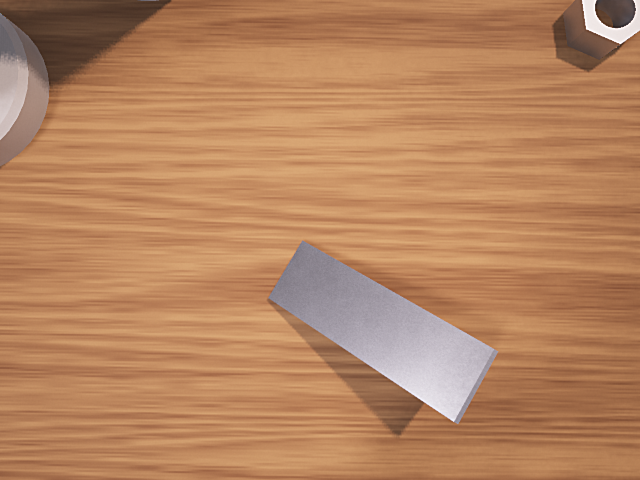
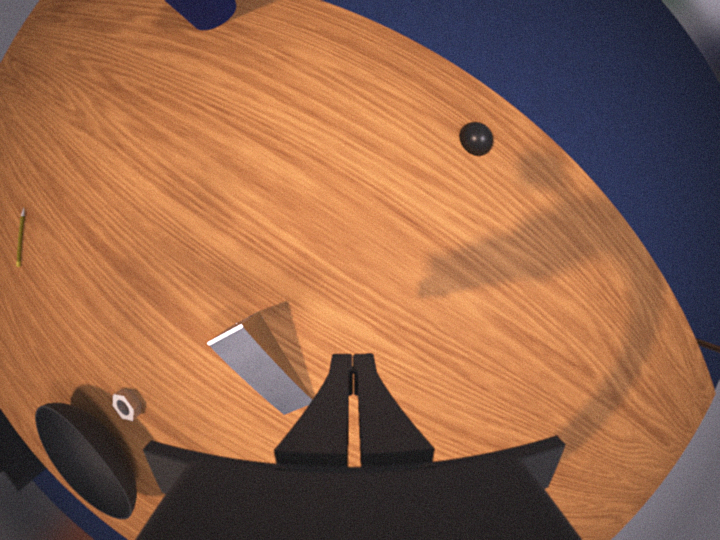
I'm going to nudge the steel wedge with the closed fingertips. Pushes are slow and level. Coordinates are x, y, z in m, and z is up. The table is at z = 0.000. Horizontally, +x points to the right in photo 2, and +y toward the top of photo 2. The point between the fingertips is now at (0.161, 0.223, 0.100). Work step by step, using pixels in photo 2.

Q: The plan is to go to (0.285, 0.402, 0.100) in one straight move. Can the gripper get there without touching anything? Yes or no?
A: Path of the gripper's tip: (352, 365) to (548, 66)
Height above the table: 0.100 m to 0.100 m
Nothing is in the way.
Answer: Yes
